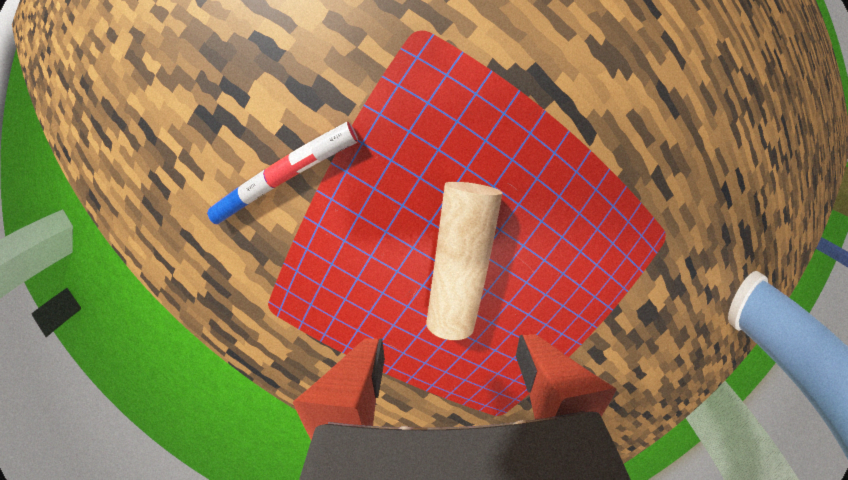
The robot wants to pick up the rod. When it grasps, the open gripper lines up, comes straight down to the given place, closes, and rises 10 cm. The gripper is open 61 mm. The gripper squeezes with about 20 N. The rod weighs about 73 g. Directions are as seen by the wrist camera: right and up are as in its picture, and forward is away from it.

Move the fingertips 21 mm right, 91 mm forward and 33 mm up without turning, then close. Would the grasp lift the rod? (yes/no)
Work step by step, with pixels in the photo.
Open fingertips: (427, 262) and (509, 261)
Their height above the table: 10 mm
Way in: clear.
The fingers overlap it by 27 mm from their tips.
Width at the pads: 39 mm
Once gripped, the pads press on it about 5° from head-on.
Weight: about 73 g
Center of mass: (461, 263), 3 mm horizontally from the middle of where it's gripped
The pads can hold that.
Answer: yes

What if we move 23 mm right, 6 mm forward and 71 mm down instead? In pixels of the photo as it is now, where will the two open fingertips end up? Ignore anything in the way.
(432, 458) and (539, 449)

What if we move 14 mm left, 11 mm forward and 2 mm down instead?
(359, 342) and (484, 342)
